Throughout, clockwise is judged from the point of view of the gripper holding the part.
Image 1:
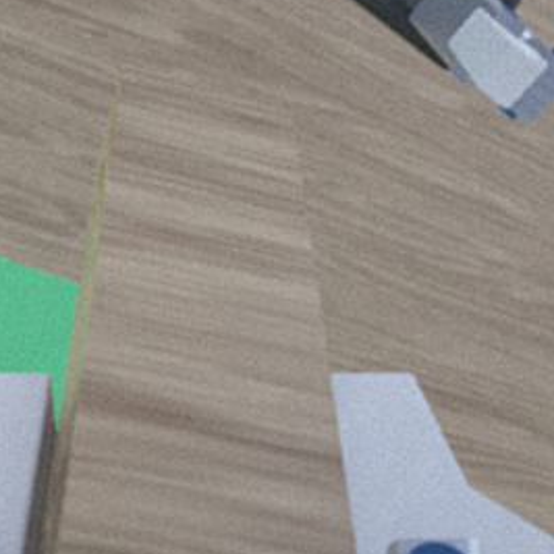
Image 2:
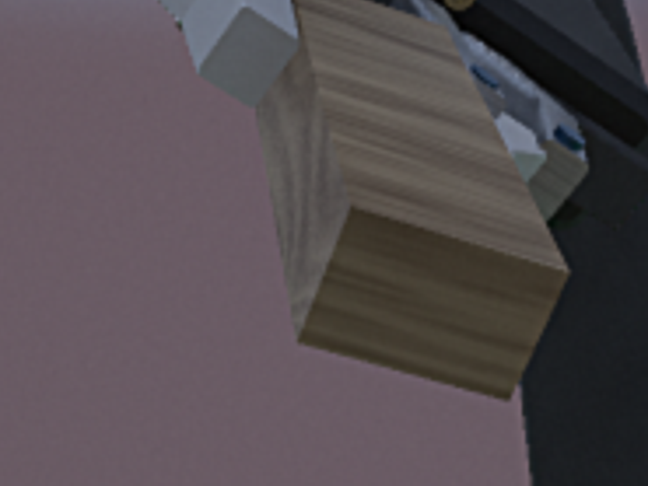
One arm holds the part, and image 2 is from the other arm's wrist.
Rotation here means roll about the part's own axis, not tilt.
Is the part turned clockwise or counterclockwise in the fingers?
Clockwise
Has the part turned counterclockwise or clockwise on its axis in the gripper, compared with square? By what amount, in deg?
15.5° clockwise
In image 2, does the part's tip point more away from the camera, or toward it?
Toward
